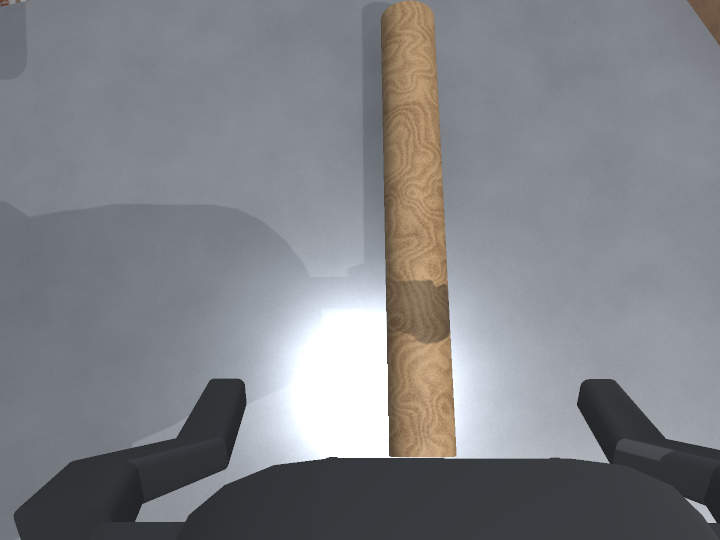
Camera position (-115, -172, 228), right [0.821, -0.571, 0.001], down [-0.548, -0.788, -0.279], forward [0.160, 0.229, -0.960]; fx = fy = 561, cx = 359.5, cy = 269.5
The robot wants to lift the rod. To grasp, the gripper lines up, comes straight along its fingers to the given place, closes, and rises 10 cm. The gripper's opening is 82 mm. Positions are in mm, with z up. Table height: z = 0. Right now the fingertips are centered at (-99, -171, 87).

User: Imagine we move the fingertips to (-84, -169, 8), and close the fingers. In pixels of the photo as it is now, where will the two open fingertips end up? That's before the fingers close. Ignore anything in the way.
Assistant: (316, 379) and (528, 380)

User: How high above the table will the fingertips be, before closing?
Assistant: 8 mm

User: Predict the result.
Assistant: It's held firmly, and lifts cleanly.

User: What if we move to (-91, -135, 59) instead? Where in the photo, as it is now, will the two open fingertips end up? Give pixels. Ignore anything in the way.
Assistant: (223, 285) and (486, 285)

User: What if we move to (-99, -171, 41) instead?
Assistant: (273, 403) and (525, 403)
